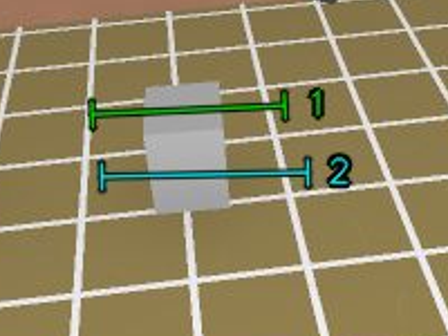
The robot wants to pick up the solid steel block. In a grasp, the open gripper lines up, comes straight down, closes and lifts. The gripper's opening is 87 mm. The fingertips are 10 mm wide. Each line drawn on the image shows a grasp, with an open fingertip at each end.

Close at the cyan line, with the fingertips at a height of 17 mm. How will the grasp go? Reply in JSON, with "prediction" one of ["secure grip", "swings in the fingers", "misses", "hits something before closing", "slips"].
{"prediction": "secure grip"}
